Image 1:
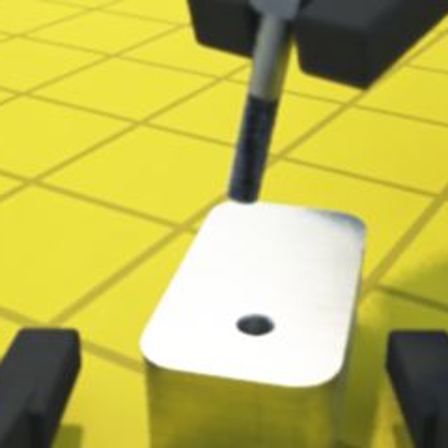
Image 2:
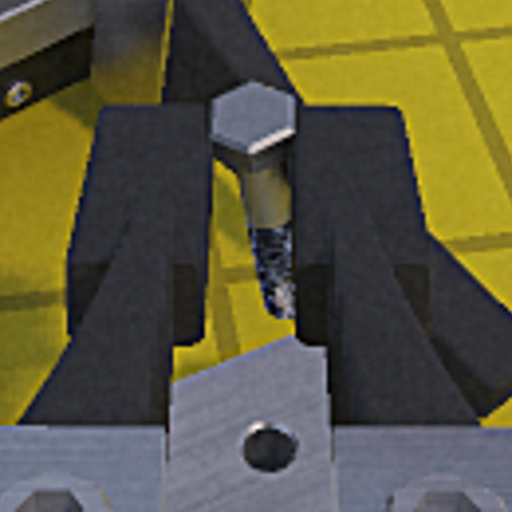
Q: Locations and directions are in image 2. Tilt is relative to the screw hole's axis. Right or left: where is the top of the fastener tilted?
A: left

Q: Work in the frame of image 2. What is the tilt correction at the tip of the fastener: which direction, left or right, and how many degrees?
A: Left, 7°

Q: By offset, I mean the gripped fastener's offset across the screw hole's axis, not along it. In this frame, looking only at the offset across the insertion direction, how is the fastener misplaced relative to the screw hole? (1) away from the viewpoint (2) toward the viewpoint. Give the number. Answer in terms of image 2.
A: 1

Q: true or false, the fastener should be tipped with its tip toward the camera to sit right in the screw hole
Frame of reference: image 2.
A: true

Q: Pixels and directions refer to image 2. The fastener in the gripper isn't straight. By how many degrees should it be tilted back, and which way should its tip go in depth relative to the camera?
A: 8°, tip toward the camera

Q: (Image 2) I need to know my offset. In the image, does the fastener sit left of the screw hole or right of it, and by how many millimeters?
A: Right of it, 2 mm
